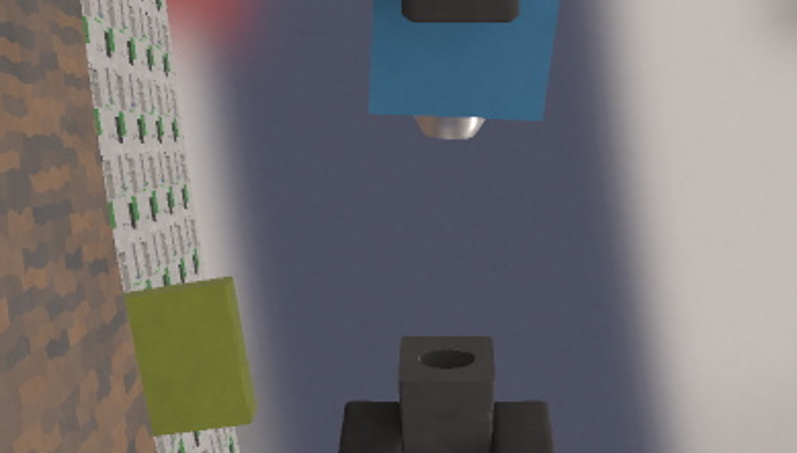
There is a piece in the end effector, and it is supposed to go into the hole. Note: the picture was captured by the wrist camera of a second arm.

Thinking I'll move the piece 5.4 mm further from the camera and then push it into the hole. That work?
No. Tilt the piece's tail end 4 deg to the left, pivoting on its tip. Twist it 3 deg clockwise, as seen from its tail end. Then make that move, and slide it straight in.
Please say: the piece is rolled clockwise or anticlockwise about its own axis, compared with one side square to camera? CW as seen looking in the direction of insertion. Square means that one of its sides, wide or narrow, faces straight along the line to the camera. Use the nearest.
anticlockwise
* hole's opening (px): (446, 358)
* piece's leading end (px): (448, 133)
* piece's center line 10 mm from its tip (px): (455, 51)
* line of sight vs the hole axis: 47 deg
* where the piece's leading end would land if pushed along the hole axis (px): (448, 384)
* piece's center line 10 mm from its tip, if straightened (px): (448, 51)
